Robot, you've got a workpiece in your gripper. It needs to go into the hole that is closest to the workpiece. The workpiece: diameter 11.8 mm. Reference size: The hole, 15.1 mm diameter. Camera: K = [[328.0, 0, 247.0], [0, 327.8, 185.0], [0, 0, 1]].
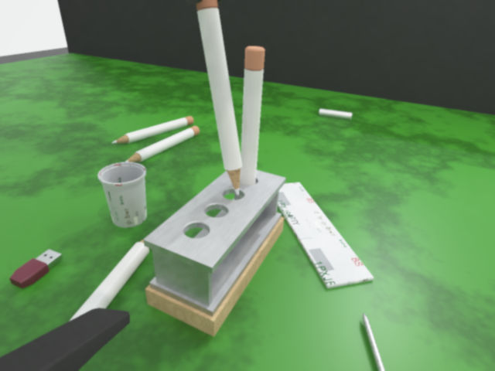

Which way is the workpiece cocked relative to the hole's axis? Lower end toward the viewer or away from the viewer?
toward
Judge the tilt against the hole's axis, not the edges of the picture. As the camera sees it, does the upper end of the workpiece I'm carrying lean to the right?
No
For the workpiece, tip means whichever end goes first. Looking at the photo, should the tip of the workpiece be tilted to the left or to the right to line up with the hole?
To the left.
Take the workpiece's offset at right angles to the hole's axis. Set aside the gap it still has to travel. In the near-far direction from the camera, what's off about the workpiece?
It's too near the camera.
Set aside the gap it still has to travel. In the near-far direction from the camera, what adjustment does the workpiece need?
Move it farther from the camera.
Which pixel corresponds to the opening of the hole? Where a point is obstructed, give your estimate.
(233, 193)
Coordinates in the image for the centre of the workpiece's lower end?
(237, 194)
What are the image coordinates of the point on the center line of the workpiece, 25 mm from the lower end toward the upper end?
(232, 160)
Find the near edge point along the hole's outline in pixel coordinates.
(233, 199)
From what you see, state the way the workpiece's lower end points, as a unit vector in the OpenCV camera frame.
[0.14, 0.92, 0.36]
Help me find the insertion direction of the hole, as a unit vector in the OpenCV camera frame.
[-0.05, 0.86, 0.51]
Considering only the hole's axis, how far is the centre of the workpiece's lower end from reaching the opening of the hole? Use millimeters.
1 mm
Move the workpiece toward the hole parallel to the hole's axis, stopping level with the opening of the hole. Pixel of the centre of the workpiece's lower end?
(237, 196)
